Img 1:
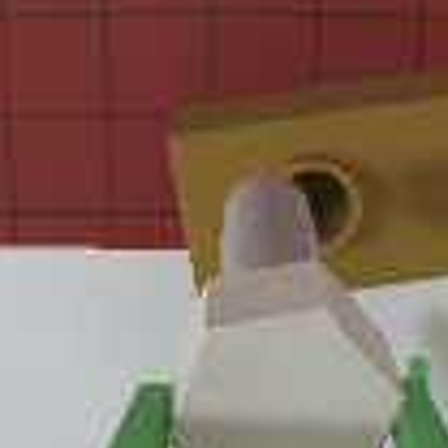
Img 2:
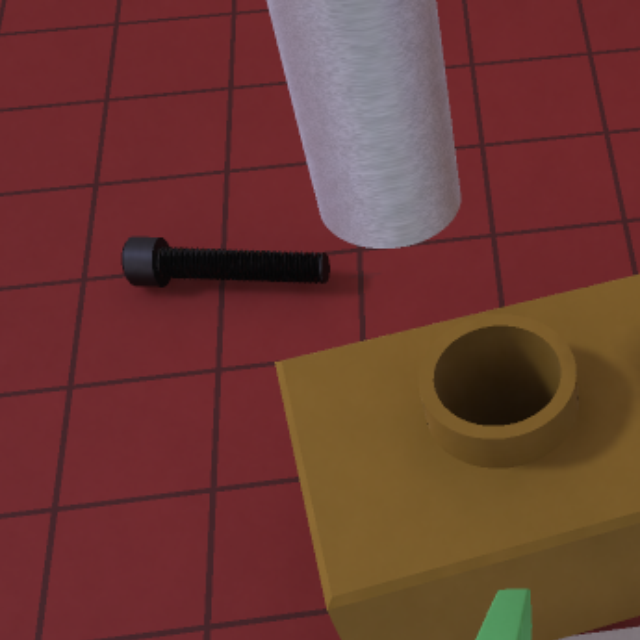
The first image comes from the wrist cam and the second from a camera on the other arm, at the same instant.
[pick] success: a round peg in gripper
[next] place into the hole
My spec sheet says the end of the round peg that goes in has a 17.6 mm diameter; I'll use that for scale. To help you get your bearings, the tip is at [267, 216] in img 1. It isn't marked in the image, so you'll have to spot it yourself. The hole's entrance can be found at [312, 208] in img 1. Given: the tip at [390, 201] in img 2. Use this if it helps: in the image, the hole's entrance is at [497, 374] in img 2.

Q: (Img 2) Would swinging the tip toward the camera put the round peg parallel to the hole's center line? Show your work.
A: If it were straight, the round peg would be seen about 48° from end-on
It's seen about 51° from end-on
Its tail end leans 51 - 48 = 3° away from the camera, so its tip points toward the camera
Final answer: no

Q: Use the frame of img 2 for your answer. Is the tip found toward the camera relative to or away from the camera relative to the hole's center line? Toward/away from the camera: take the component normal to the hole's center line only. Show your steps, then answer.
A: Img 2: tip at [390, 201], hole at [497, 374]
Img 1: tip at [267, 216], hole at [312, 208]
Let g be the gap along the axis, d the offset away from img 2's camera, and s the offset to the right in img 2
s ≈ -9.5 mm
In img 2 it looks 23.3 mm out along the axis: 0.63 g + 0.78 d + 0.03 s = 23.3
In img 1 it looks 0.7 mm out along the axis: 0.32 g - 0.95 d + 0.04 s = 0.7
Solving: g = 27.4 mm, d = 8.1 mm
Final answer: away

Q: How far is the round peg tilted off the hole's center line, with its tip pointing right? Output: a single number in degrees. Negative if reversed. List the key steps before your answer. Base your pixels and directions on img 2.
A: Tip at [390, 201]
20 mm back along its center line: [363, 59]
If it were straight, that would be at [359, 66]
The difference has a component of 5.7 px right
At about 9.06 px/mm, that's 5.7 / 9.06 = 0.6 mm
Its tail end leans asin(0.6 / 20) = 2° that way, so its tip points left
Final answer: -2

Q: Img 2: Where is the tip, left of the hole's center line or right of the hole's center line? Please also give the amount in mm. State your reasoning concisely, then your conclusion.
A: Tip at [390, 201], hole at [497, 374]
Gap along the axis ≈ 27.6 mm
Pushed straight in, it lands at [423, 342]
Its miss has a component of 66.6 px left
Scale that way ≈ 6.98 px/mm
Offset = 66.6 / 6.98 = 9.5 mm
Final answer: 9.5 mm left
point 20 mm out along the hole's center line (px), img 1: [315, 238]
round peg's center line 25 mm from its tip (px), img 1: [270, 252]
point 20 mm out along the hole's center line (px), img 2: [482, 277]
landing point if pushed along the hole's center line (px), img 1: [267, 176]
